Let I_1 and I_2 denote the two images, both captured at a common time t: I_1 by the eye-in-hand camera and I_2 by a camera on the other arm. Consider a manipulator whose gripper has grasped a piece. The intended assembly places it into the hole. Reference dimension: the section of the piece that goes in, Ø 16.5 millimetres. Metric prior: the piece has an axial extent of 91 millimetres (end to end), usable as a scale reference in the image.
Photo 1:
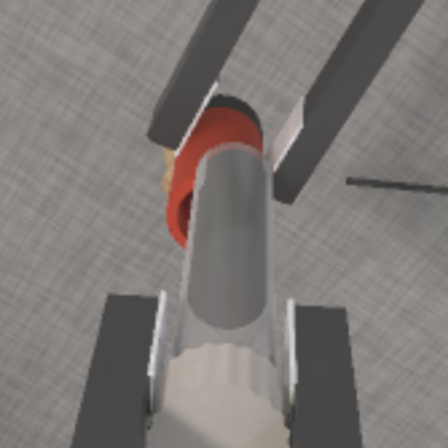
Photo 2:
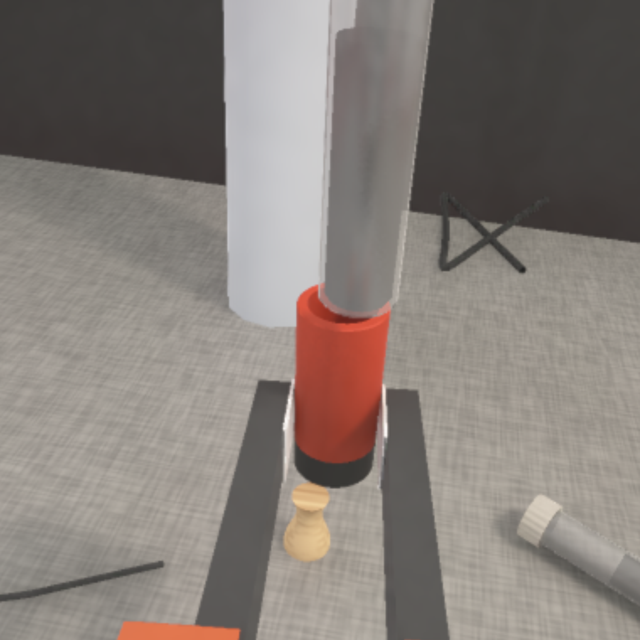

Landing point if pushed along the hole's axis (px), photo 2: [354, 344]
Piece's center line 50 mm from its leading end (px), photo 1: [227, 295]
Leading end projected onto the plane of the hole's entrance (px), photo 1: [235, 154]
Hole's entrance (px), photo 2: [343, 303]
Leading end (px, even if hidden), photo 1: [234, 175]
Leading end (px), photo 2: [357, 299]
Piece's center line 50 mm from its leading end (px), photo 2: [378, 36]

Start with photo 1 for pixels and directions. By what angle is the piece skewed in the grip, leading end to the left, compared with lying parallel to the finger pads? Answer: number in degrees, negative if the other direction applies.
0
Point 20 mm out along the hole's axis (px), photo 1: [210, 259]
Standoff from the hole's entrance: 0.0114 m
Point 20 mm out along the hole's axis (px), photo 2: [348, 225]

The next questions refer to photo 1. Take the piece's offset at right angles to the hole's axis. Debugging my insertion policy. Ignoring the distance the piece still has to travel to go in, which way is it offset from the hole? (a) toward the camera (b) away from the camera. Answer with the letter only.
a

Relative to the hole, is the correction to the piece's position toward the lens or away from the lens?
Away from the lens
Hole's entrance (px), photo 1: [213, 217]

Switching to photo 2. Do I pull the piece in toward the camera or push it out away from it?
Push it out away from the camera, 16.5 mm.

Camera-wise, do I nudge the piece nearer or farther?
farther
